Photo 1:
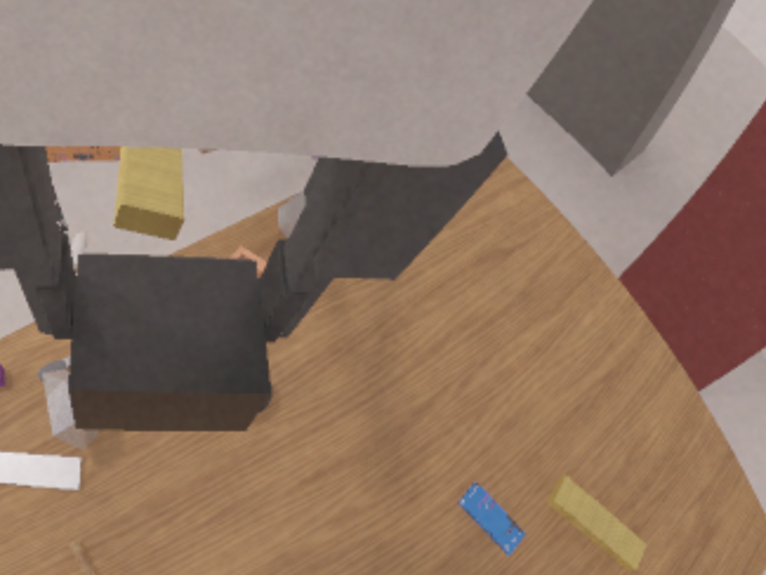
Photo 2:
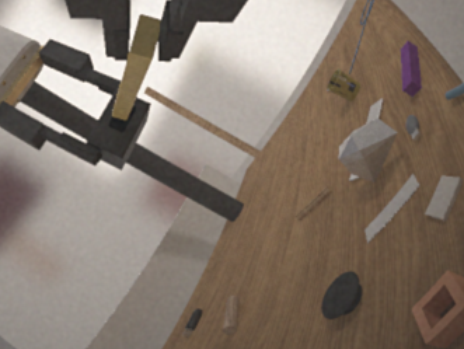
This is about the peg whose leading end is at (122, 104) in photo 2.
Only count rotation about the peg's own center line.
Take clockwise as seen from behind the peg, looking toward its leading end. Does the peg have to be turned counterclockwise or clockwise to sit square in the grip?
counterclockwise
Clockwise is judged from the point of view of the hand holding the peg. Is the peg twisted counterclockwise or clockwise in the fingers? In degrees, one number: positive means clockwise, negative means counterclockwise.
13
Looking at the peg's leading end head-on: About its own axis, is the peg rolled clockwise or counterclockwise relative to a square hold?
counterclockwise
